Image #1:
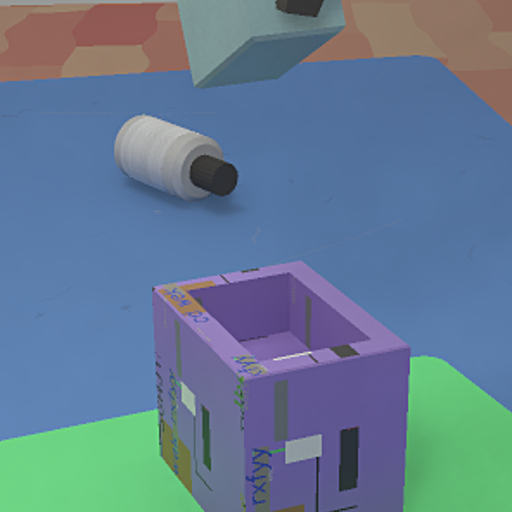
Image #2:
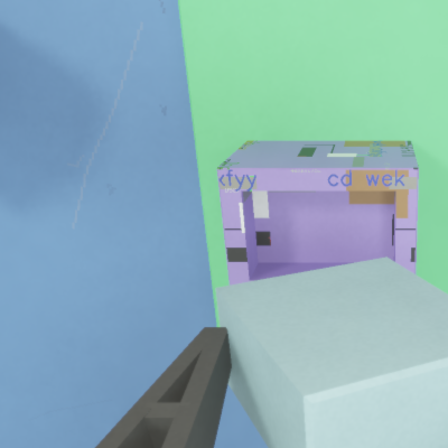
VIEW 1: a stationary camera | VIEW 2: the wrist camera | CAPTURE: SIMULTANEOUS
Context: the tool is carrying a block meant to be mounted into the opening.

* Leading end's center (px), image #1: [267, 61]
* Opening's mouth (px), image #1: [275, 314]
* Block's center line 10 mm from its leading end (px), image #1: [256, 7]
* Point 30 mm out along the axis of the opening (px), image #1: [274, 169]
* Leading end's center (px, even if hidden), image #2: [307, 316]
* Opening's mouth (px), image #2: [320, 237]
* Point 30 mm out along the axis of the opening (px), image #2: [308, 279]
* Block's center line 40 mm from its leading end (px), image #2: [420, 424]
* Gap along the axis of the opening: 50 mm
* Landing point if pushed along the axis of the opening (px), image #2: [326, 234]
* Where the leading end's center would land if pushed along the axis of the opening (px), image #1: [268, 311]

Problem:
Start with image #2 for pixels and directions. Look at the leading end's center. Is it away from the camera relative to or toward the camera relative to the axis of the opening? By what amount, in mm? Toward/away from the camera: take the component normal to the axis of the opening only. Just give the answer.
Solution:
Toward, 1 mm
